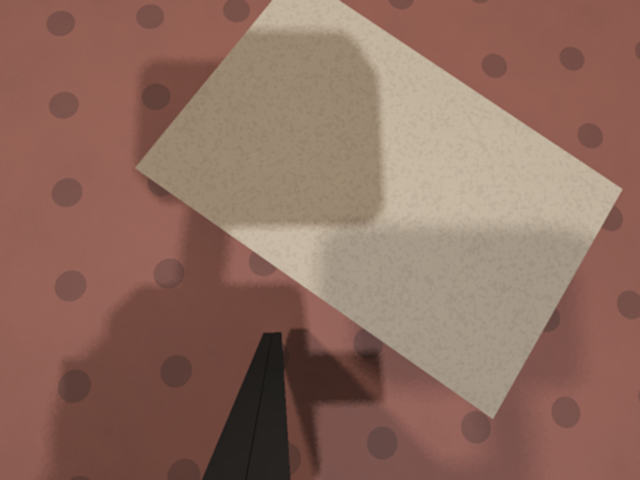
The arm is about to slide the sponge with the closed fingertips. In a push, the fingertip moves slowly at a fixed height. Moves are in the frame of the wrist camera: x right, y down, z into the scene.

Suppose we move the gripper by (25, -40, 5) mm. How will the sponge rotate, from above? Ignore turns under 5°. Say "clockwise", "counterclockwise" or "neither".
neither

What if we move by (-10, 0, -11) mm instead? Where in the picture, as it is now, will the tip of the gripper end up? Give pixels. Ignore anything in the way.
(229, 360)

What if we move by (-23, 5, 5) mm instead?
(204, 356)

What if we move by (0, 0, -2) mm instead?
(273, 348)

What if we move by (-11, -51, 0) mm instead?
(236, 172)
